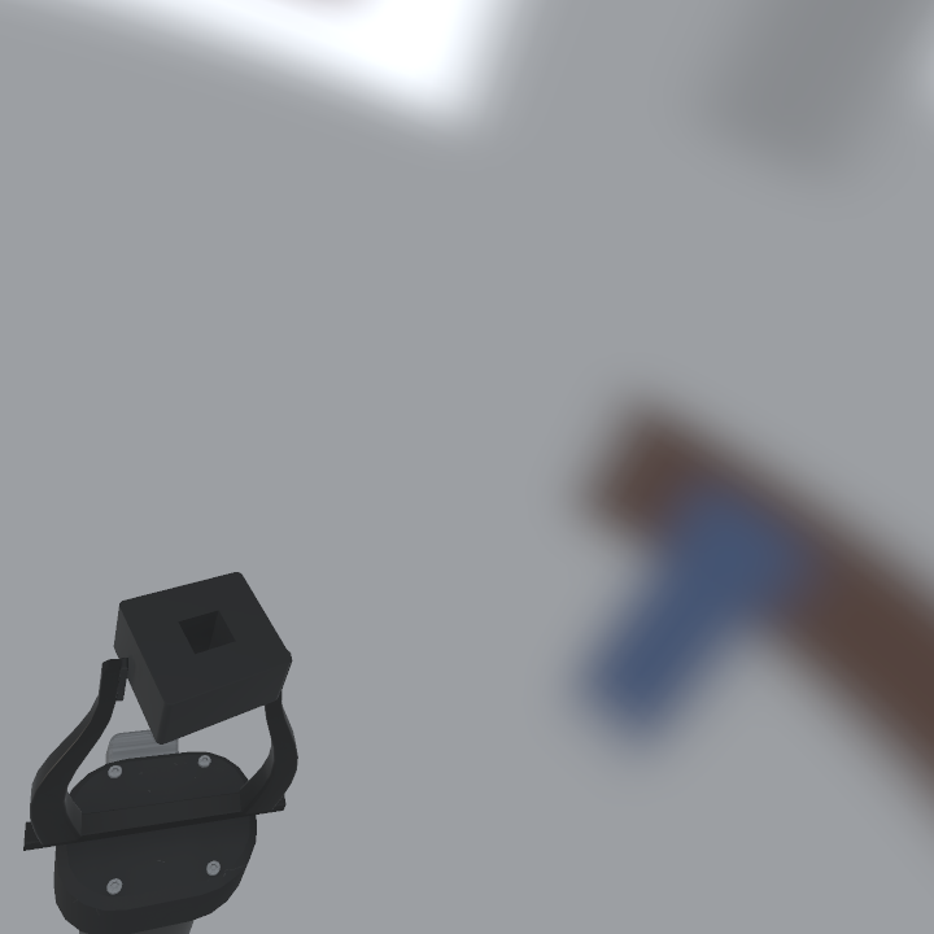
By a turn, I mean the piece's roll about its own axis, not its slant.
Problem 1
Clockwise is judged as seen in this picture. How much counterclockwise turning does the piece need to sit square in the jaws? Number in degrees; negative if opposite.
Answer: -18
